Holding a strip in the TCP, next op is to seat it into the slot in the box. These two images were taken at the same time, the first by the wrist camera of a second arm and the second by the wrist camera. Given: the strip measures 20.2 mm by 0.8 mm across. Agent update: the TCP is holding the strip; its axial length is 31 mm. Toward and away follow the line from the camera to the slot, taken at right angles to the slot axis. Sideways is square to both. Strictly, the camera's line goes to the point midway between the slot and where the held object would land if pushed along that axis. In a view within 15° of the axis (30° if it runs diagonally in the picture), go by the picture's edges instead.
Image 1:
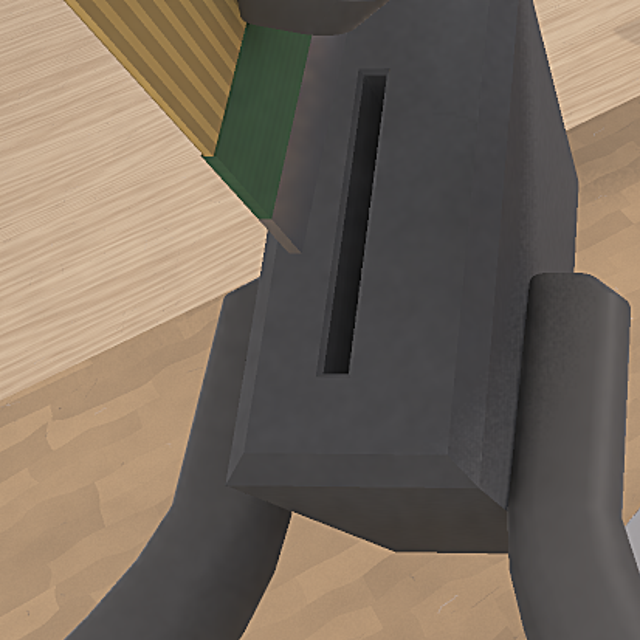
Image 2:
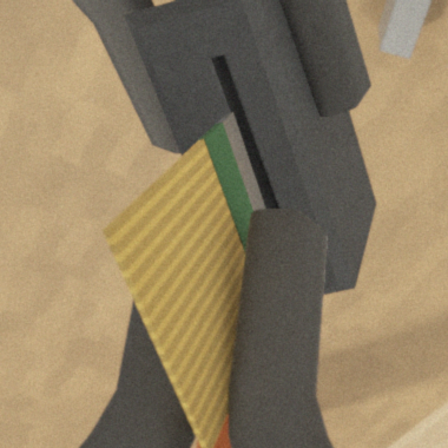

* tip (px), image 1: (326, 101)
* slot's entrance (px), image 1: (355, 214)
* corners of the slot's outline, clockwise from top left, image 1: (362, 72), (385, 72), (346, 372), (321, 372)
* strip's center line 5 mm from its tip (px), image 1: (293, 46)
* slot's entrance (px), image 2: (249, 147)
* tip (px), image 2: (259, 199)
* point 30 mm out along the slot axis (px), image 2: (155, 250)
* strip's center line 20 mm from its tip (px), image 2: (206, 281)
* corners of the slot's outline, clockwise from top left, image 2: (210, 58), (223, 55), (285, 227), (273, 230)
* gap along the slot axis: 4.8 mm
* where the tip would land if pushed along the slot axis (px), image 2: (268, 186)
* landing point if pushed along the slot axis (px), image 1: (355, 145)
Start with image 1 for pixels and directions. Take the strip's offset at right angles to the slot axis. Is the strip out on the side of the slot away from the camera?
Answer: Yes
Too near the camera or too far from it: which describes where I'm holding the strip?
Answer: Too far from it.
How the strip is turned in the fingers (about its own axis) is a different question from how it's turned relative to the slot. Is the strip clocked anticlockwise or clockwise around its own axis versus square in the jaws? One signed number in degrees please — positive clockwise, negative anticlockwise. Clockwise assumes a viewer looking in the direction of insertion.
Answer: -11
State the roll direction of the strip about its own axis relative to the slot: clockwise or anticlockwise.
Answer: clockwise
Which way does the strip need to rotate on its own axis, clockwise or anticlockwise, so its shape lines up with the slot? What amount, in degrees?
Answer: 2 deg anticlockwise
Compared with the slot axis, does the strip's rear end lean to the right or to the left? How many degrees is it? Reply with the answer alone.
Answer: 1 deg right
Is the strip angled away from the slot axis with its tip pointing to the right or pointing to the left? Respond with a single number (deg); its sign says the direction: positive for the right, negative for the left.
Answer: -1
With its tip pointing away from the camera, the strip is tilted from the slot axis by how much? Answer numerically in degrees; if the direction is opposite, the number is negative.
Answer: -1
